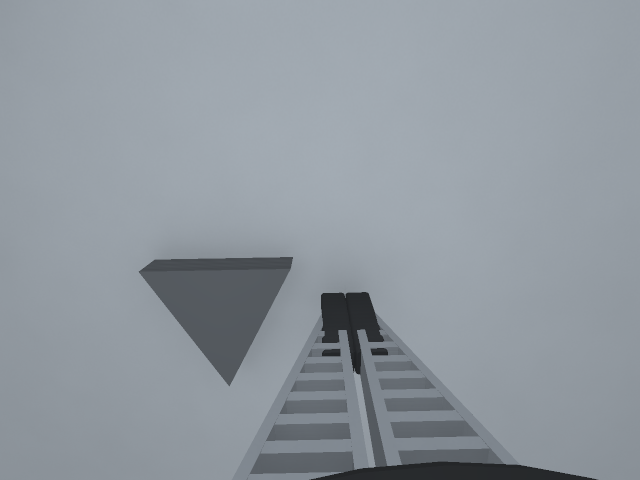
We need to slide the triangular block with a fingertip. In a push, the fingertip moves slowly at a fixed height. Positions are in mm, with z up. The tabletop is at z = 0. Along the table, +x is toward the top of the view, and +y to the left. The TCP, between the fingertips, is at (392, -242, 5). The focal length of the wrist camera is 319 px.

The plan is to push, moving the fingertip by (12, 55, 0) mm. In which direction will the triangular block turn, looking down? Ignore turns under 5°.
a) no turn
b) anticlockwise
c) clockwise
b
